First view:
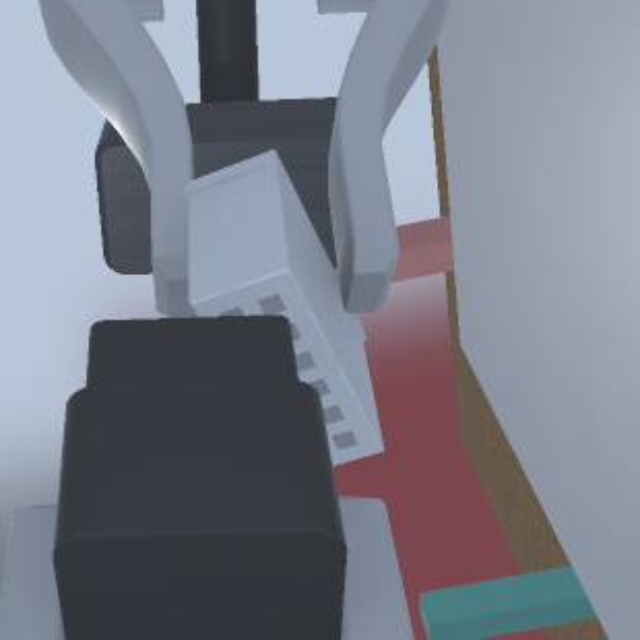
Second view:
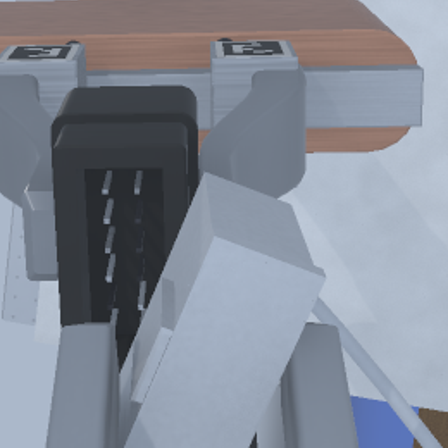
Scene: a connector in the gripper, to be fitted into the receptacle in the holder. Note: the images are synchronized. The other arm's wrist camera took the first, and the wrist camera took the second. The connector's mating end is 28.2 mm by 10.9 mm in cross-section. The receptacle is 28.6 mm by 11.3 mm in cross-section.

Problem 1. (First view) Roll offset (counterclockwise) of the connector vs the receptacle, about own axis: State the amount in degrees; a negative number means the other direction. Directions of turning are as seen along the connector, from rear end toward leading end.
-23
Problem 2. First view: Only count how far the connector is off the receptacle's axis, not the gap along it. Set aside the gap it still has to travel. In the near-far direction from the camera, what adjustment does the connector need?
Move it nearer the camera.
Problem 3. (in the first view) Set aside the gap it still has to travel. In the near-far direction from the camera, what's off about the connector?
It's too far from the camera.
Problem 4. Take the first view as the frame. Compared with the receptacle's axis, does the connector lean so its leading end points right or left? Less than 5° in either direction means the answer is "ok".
ok
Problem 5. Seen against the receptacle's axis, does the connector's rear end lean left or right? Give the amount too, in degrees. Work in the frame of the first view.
1° right
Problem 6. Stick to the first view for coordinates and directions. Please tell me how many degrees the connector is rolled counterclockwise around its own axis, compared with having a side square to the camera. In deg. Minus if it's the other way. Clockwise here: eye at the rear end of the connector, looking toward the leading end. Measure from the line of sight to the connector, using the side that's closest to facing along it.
-17
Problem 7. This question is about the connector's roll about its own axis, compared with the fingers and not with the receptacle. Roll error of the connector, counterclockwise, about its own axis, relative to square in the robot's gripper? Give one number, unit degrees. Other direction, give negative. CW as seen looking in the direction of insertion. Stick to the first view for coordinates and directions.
-23
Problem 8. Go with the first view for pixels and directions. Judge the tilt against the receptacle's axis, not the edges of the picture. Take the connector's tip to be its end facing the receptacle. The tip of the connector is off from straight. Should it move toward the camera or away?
away
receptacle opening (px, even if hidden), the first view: [194, 451]
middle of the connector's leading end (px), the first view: [291, 381]
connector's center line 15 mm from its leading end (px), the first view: [281, 291]
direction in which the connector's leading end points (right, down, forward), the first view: [-0.04, 0.54, -0.84]
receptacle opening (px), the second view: [123, 269]
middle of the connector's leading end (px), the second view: [202, 291]
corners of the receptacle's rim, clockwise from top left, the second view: [75, 168], [162, 167], [168, 366], [85, 366]
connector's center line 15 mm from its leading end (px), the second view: [208, 356]
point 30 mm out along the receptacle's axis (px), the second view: [102, 403]
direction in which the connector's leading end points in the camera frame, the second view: [0.02, -0.19, 0.98]
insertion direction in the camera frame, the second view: [0.05, -0.22, 0.97]
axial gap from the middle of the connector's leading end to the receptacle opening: 11.7 mm
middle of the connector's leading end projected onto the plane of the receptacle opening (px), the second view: [201, 249]
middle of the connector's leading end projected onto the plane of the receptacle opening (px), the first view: [303, 468]
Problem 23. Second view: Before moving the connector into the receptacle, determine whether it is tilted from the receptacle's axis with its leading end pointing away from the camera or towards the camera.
away
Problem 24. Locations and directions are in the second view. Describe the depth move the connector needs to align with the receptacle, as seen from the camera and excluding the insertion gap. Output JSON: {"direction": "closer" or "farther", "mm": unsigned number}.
{"direction": "farther", "mm": 3.7}
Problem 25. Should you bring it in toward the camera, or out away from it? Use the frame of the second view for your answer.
Out away from it
